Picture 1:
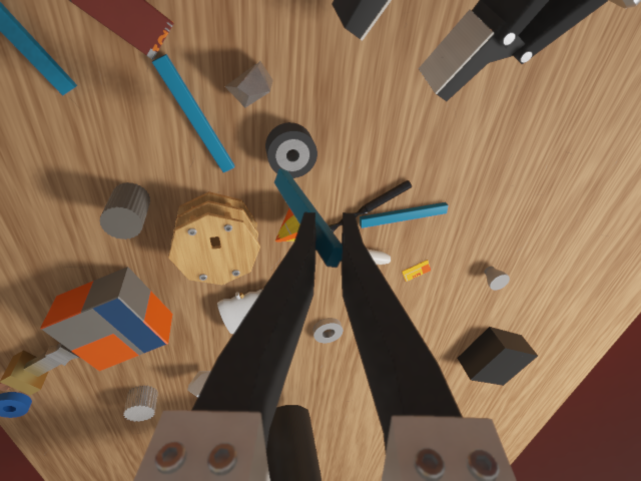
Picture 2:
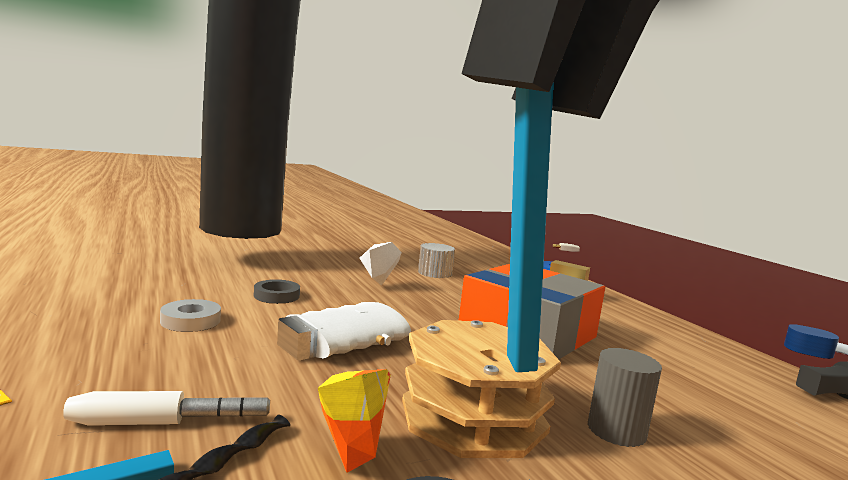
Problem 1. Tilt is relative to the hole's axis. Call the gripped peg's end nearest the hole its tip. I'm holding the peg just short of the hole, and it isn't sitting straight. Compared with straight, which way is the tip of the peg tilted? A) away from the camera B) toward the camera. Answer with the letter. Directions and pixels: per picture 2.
A

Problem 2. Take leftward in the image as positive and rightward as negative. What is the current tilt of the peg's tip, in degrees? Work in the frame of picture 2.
-5.5°

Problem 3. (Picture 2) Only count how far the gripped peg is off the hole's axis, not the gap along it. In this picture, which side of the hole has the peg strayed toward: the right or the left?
It has strayed toward the right.

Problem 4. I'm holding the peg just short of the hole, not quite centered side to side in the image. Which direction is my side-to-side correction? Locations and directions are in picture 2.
Leftward.

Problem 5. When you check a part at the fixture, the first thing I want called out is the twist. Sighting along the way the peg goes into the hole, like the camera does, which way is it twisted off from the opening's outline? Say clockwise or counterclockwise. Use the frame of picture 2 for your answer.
clockwise

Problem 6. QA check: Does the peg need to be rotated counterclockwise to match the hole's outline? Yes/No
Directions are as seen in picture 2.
Yes

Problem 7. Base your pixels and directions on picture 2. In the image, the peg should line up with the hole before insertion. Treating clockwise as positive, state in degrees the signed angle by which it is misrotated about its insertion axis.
+24.5°

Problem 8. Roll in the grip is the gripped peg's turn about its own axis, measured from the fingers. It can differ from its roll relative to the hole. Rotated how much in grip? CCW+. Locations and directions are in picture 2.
-24.6°

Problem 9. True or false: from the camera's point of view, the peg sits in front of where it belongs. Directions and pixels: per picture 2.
True
